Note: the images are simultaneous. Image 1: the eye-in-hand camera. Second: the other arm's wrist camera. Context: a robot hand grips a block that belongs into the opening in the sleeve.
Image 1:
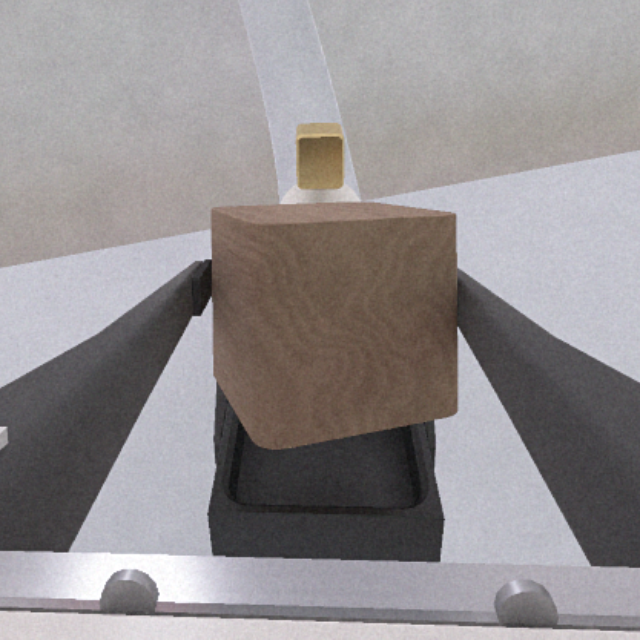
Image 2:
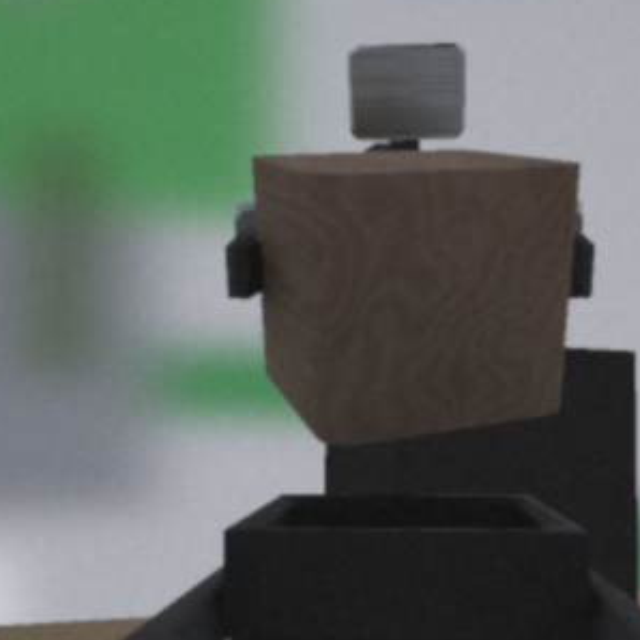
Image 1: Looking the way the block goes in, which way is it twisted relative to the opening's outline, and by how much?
Counterclockwise, 22.6°

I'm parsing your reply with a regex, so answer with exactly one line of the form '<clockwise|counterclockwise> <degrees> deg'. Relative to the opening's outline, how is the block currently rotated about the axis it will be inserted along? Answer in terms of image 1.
counterclockwise 22.6 deg
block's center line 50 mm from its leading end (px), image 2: [404, 167]
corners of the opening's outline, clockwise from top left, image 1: [247, 360], [399, 361], [426, 503], [224, 498]
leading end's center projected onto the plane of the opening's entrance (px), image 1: [325, 457]
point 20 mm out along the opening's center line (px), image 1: [323, 373]
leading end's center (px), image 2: [403, 388]
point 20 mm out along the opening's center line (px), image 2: [405, 418]

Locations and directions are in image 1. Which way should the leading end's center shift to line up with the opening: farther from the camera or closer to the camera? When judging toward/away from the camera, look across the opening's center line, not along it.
farther
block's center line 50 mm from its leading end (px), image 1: [323, 215]
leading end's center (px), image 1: [325, 389]
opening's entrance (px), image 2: [405, 509]

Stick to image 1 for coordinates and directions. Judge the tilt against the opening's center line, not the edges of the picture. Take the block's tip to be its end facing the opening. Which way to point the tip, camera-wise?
Away from the camera.

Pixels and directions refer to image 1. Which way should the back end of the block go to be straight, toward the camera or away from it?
Toward the camera, by 21.8°.
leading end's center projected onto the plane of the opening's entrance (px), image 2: [403, 502]
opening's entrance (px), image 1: [323, 421]

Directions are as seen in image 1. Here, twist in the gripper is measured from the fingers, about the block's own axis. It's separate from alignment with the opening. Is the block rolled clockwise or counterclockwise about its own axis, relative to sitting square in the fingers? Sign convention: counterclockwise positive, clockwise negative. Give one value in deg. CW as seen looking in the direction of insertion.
22.6

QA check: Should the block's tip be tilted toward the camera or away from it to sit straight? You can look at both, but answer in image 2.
The tip should be tilted 21.9° toward the camera.

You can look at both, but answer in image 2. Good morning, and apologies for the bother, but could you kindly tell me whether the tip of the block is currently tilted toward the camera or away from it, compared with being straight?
Away
